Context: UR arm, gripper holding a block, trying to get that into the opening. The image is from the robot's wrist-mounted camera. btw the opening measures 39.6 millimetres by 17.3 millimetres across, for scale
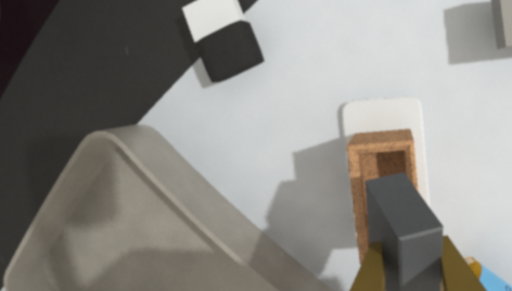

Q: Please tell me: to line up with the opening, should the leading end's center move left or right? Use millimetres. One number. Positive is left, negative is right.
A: 0

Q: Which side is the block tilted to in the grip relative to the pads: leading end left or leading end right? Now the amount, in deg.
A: Left, 18.0°

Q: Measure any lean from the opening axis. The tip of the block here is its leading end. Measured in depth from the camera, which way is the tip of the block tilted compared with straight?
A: Toward the camera

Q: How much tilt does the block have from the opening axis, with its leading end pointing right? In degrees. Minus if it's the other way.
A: -21.2
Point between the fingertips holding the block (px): [410, 248]

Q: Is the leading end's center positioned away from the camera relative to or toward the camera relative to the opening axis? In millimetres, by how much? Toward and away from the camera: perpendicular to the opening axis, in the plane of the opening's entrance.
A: Away, 2 mm

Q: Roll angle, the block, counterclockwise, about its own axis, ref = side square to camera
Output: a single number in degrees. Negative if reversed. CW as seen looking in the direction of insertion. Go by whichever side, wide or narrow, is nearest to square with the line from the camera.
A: -21.1
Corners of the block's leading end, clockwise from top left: [366, 180], [401, 173], [403, 249], [371, 257]
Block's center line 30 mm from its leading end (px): [418, 273]
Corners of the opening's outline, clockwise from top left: [357, 154], [404, 150], [414, 252], [368, 255]
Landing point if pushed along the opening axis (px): [386, 209]
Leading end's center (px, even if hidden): [385, 217]

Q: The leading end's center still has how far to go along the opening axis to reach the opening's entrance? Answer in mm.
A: Unclear when looking along the axis: about 0 to 15 mm. A look from the side would settle it.
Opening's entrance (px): [386, 204]
